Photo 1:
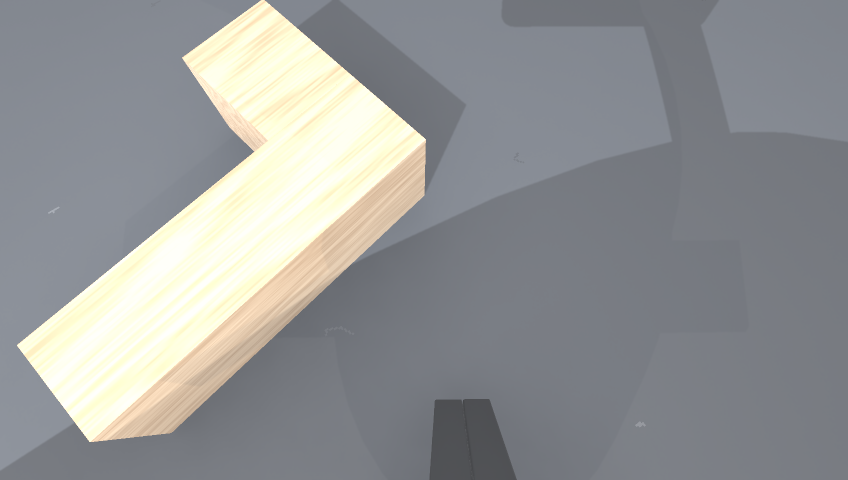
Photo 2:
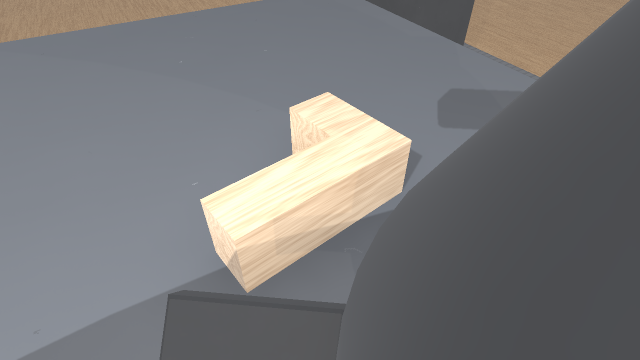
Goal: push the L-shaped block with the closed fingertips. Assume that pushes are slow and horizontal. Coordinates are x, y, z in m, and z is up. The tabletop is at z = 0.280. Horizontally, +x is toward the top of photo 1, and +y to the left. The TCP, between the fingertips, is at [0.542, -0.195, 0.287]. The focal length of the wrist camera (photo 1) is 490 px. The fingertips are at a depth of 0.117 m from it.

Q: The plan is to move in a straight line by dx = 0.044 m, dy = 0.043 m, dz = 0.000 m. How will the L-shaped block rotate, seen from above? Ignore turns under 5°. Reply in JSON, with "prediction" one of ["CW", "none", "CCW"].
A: {"prediction": "none"}

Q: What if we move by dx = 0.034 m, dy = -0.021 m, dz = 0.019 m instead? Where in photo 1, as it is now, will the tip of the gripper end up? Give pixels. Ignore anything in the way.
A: [560, 261]
